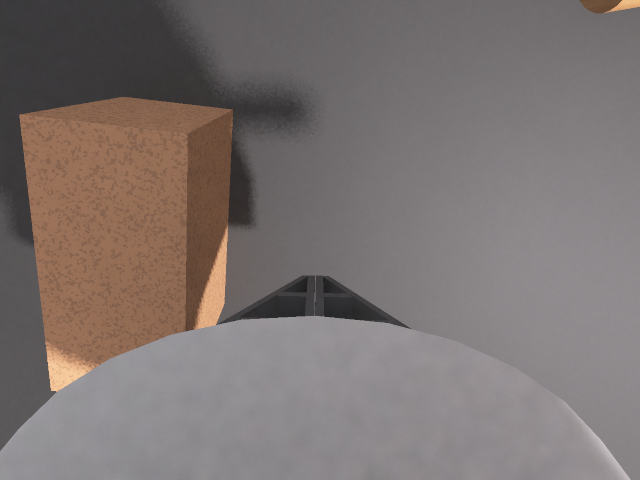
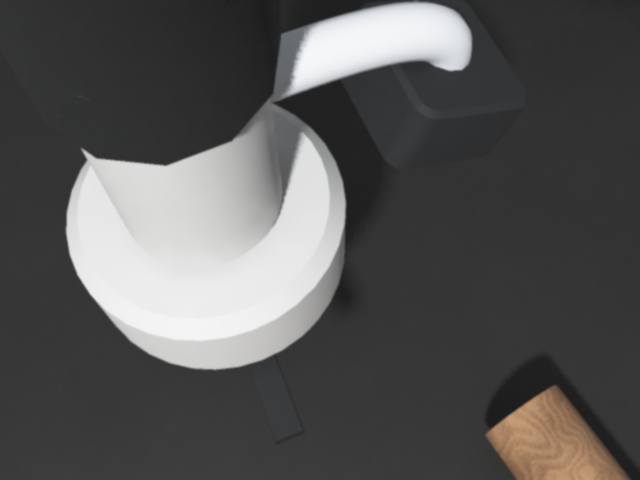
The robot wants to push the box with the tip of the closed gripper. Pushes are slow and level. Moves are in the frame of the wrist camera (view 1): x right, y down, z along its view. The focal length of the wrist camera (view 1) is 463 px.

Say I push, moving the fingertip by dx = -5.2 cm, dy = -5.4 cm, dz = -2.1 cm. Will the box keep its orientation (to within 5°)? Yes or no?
No

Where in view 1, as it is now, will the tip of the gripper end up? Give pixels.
[89, 85]

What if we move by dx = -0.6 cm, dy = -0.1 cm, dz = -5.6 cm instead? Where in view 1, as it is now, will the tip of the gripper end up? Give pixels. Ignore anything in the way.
[271, 345]

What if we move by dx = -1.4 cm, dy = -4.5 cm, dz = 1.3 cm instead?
[269, 151]
